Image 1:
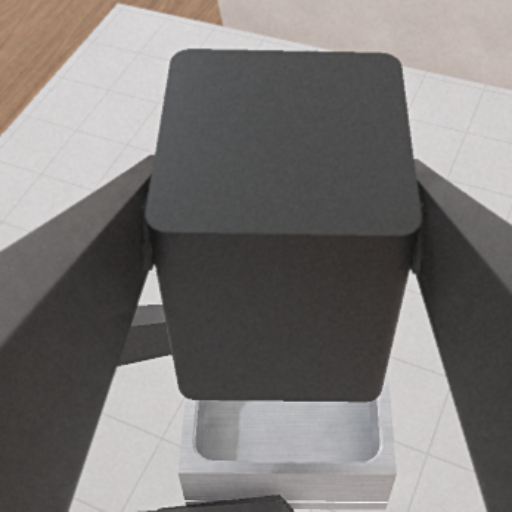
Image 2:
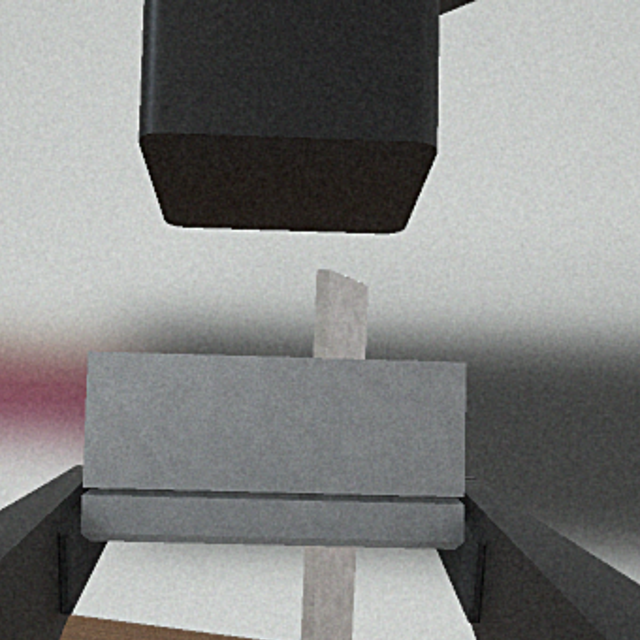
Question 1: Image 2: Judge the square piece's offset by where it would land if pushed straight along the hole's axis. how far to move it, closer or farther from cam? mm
farther, 1.8 mm
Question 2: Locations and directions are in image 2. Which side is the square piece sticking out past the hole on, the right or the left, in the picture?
right
